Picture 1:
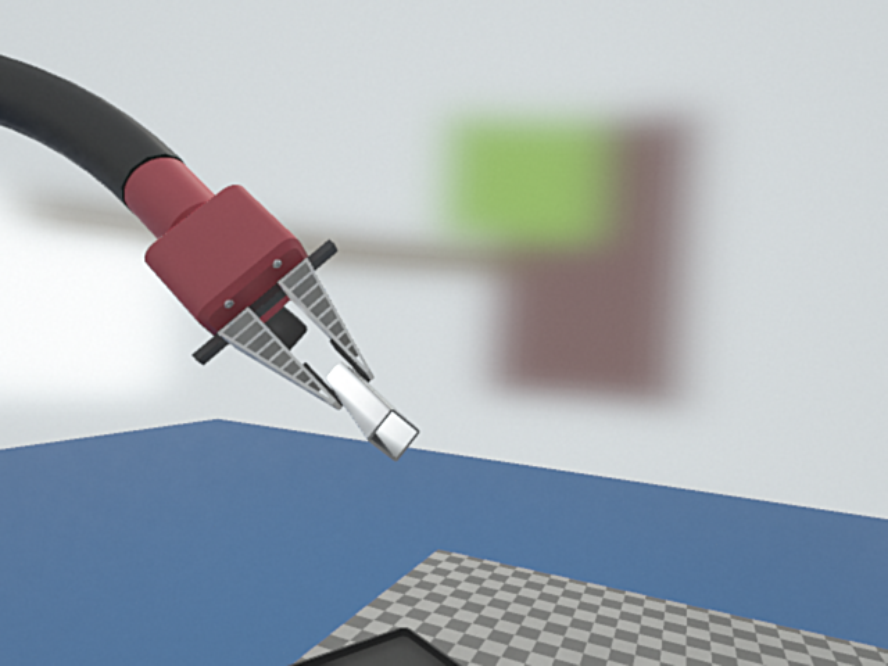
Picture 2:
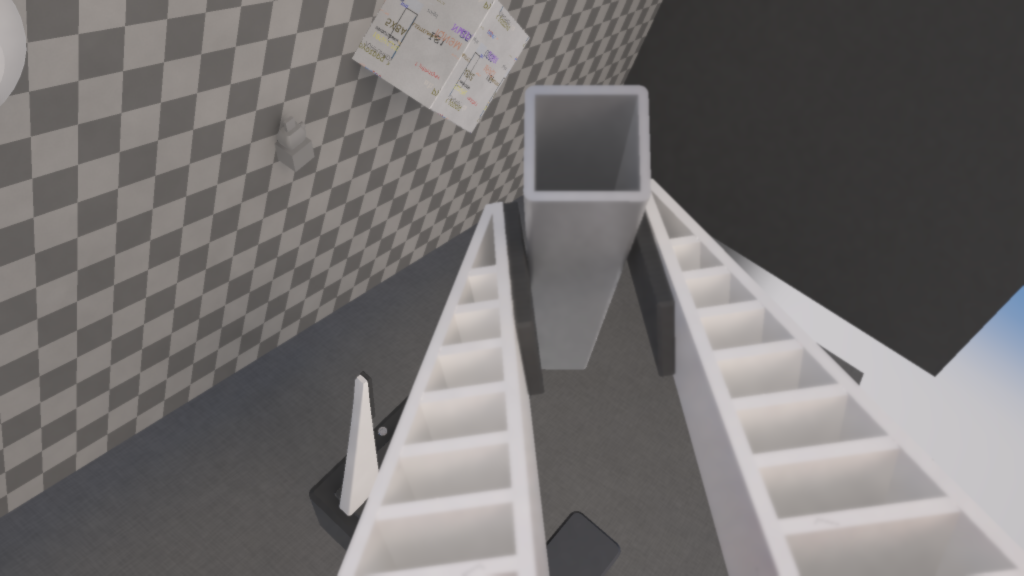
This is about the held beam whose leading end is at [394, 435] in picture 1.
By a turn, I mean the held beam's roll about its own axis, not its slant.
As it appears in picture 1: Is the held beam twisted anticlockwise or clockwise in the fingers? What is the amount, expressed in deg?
anticlockwise, 9°
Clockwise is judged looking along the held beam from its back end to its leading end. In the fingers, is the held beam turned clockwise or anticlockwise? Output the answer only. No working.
clockwise
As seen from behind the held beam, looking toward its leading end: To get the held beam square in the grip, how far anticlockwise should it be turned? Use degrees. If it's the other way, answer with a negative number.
9
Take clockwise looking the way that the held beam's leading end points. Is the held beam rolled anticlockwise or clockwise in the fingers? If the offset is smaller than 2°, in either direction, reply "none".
clockwise
